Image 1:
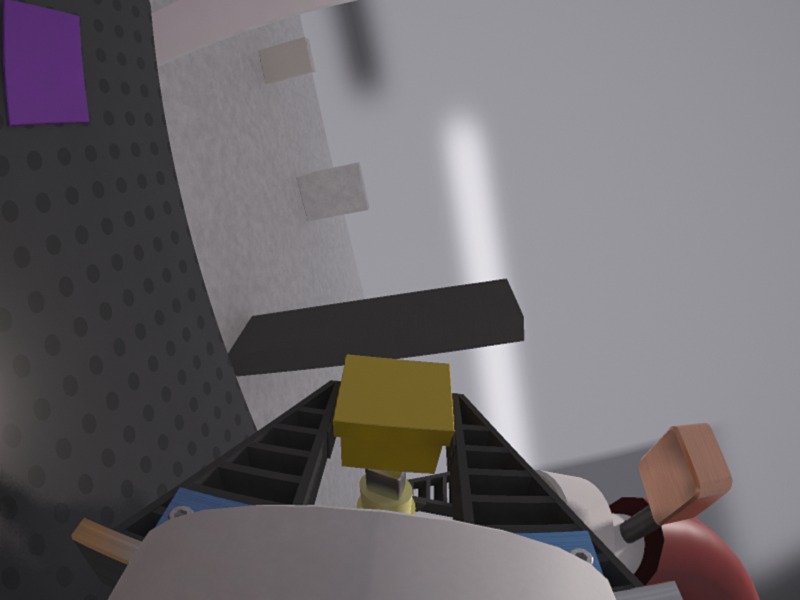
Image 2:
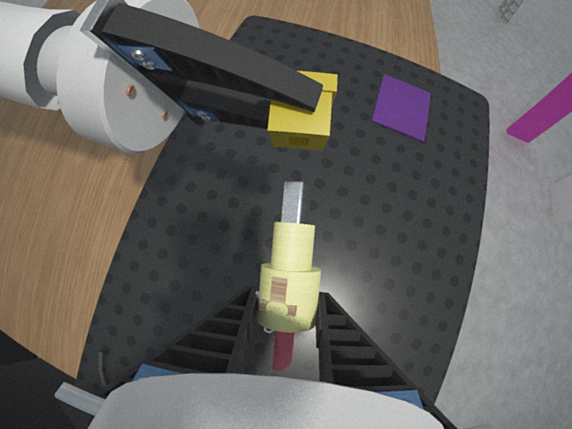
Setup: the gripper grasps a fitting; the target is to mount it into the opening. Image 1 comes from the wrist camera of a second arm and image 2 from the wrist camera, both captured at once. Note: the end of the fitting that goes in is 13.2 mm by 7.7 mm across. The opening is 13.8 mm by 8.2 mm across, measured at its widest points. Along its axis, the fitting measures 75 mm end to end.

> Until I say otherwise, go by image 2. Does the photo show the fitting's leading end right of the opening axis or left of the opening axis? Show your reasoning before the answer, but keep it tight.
Tip at (298, 184), opening at (298, 141)
Gap along the axis ≈ 17.2 mm
Pushed straight in, it lands at (301, 142)
Its miss has a component of 3.7 px right
Scale that way ≈ 2.49 px/mm
Offset = 3.7 / 2.49 = 1.5 mm
So: Right
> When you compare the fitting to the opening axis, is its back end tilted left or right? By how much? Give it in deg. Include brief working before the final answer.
Tip at (298, 184)
50 mm back along its center line: (287, 308)
If it were straight, that would be at (287, 306)
The difference has a component of 0.5 px right
At about 2.46 px/mm, that's 0.5 / 2.46 = 0.2 mm
Its back end leans asin(0.2 / 50) = 0° that way
So: 0°
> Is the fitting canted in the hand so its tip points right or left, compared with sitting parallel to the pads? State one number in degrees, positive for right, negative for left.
0
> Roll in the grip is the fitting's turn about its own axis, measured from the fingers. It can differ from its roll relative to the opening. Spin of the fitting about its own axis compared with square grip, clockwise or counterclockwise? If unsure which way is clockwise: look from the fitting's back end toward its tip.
Counterclockwise
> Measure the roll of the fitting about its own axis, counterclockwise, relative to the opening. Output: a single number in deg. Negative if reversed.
18
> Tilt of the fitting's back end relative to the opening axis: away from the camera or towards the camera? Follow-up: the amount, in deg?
Towards, 3°
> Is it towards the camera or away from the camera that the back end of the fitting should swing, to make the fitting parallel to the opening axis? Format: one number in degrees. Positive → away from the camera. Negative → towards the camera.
3
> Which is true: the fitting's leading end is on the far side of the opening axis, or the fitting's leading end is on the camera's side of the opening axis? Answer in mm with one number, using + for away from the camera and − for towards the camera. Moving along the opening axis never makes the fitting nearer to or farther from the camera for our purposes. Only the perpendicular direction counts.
0.4
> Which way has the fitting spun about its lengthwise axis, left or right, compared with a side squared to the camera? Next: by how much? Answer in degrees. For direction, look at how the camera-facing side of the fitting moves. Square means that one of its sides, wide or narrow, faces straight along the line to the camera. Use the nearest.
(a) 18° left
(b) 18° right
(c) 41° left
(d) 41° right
a
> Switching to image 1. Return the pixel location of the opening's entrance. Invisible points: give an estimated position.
(390, 441)
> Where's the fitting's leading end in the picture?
(385, 465)
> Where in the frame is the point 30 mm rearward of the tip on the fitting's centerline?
(385, 504)
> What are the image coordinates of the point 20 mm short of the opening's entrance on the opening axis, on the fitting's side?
(386, 473)
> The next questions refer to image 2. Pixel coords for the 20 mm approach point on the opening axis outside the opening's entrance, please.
(294, 190)
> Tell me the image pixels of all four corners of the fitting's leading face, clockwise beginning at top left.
(284, 181), (302, 181), (311, 186), (294, 186)
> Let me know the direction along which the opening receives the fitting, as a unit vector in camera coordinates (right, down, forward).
[0.09, -1.00, -0.02]
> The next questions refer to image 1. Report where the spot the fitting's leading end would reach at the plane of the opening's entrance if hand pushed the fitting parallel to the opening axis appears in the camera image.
(389, 437)
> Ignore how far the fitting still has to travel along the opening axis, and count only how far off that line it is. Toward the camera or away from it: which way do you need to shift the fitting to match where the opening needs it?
Toward
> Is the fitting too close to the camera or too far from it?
Too far
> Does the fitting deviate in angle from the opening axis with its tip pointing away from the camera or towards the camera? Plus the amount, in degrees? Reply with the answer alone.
0°
